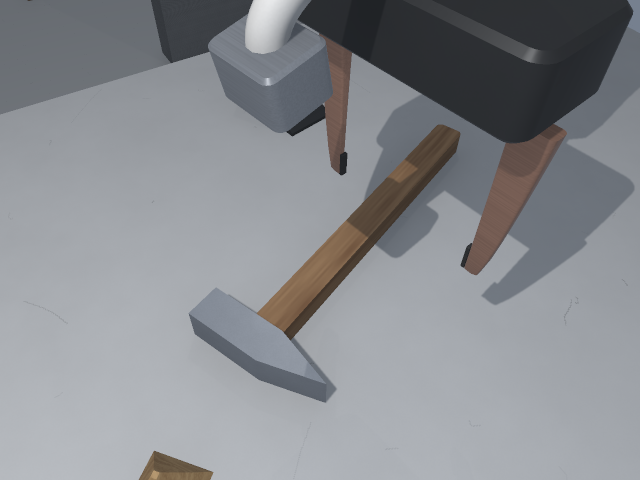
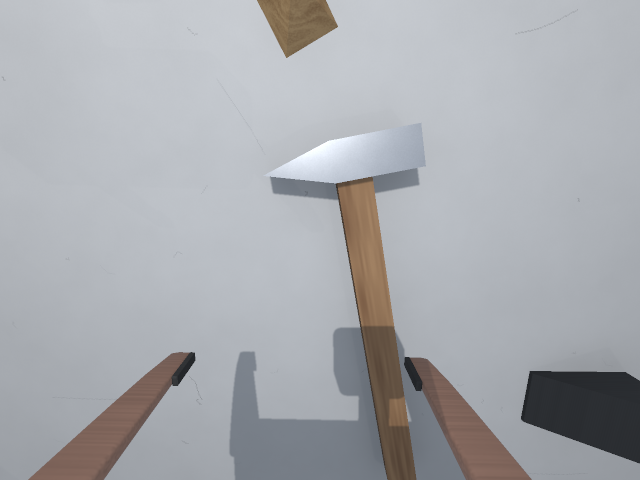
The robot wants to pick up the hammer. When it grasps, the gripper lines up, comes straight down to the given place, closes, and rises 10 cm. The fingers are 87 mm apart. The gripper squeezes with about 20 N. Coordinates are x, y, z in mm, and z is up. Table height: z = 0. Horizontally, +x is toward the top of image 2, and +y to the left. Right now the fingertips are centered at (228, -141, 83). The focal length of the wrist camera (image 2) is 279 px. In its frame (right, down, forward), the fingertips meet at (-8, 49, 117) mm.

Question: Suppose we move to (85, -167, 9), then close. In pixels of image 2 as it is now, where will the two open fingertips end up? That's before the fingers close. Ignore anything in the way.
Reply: (287, 462) and (399, 464)

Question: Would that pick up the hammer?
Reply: No.

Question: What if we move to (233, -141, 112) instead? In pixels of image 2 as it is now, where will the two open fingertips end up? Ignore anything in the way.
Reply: (153, 398) and (432, 403)

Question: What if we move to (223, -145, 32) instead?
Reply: (241, 312) and (386, 315)

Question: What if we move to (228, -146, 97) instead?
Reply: (193, 379) and (429, 384)

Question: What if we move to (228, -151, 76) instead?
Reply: (225, 346) and (423, 351)
